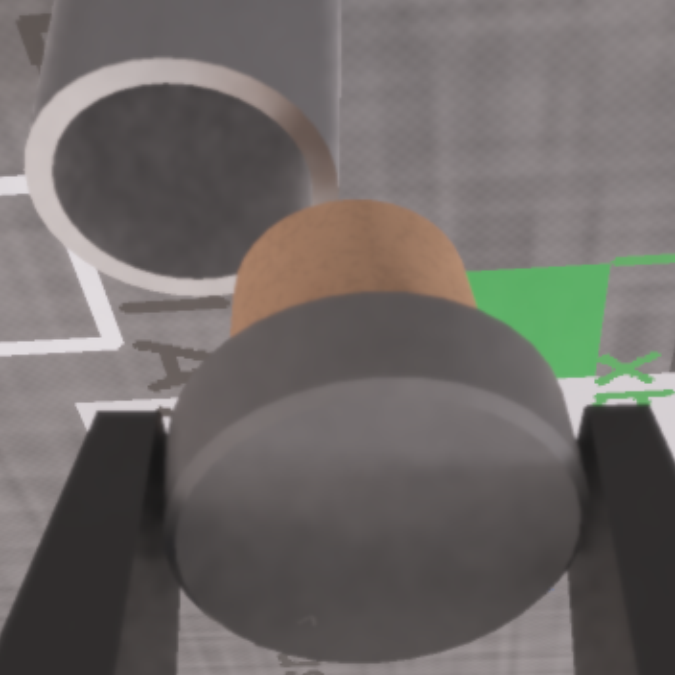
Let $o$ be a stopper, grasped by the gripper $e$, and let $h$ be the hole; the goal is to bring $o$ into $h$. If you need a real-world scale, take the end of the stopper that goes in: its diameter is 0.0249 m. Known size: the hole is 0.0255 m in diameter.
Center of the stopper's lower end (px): (350, 299)
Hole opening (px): (183, 190)
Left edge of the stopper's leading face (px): (233, 296)
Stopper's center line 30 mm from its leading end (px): (376, 528)
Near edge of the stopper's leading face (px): (360, 199)
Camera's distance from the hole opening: 12.7 cm
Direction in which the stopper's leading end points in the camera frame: [-0.07, -0.75, 0.65]
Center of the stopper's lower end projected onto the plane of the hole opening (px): (350, 229)
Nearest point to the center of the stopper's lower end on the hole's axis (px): (176, 261)
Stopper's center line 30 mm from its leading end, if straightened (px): (350, 564)

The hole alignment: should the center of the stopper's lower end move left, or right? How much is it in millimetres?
Left, 17 mm

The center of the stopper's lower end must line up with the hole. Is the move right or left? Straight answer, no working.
Left

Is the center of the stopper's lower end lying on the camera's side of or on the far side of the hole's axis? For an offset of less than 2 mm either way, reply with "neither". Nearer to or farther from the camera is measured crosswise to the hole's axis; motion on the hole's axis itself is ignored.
Far side

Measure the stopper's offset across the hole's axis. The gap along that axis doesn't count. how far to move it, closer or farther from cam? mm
closer, 4 mm

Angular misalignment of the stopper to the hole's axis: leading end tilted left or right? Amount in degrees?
Left, 3°

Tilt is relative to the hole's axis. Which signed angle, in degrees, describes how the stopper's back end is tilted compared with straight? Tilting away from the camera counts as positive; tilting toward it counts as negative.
-10°

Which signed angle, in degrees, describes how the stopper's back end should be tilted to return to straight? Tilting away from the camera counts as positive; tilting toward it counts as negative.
+10°
